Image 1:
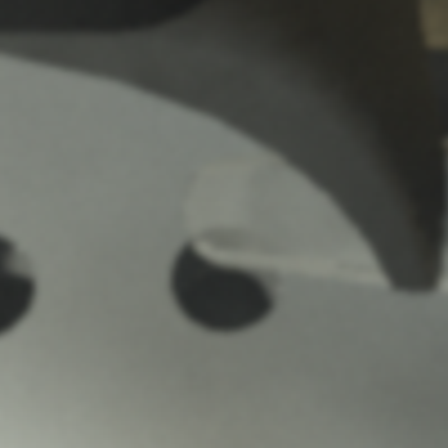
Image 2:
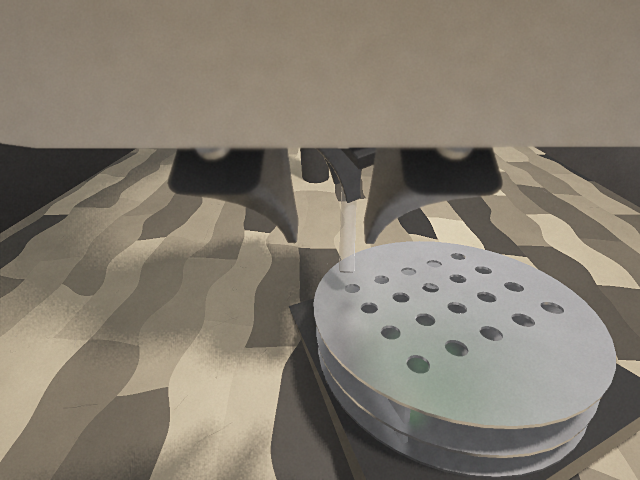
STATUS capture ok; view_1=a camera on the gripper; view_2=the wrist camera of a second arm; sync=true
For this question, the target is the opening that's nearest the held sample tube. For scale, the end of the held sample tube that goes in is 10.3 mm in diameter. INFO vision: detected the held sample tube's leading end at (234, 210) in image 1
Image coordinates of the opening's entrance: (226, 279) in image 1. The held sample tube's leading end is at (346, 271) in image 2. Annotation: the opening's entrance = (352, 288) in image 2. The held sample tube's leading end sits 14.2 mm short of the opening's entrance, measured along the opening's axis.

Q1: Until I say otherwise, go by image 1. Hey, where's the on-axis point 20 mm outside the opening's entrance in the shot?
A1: (228, 234)
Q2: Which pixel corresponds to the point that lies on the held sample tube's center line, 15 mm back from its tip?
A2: (299, 211)
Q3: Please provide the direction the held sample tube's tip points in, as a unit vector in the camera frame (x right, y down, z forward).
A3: [-0.55, -0.04, 0.84]
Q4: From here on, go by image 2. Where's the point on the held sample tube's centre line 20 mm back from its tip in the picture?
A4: (347, 242)
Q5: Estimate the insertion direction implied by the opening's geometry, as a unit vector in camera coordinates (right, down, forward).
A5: [0.08, 0.90, 0.43]
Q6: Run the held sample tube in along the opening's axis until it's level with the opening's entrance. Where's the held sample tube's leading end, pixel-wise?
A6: (347, 289)
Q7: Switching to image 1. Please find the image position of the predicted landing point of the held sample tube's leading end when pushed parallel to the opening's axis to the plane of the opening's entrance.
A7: (232, 244)
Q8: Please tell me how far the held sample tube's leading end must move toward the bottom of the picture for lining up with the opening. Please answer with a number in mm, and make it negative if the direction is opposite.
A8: +4
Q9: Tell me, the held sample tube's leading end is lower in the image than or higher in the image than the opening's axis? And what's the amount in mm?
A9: 4 mm higher
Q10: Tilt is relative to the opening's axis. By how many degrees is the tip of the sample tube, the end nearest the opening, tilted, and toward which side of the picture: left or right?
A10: 20° to the left
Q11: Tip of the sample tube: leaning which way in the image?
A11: Left
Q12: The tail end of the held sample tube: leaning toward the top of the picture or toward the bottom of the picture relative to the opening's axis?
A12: Down
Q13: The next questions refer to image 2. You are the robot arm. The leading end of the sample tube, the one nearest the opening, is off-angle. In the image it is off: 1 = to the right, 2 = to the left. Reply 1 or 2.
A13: 2
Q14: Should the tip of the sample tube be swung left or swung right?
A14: It should be swung right.
